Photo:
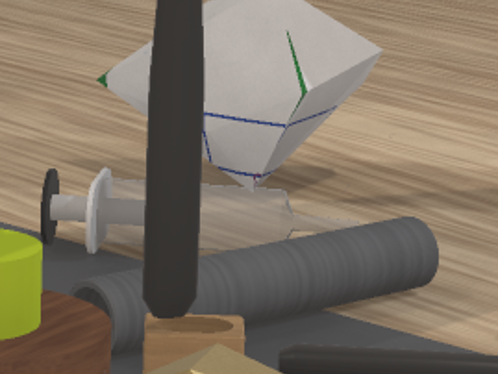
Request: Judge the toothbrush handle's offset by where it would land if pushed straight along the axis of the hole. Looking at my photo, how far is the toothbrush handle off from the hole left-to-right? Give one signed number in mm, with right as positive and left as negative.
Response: -5.5 mm
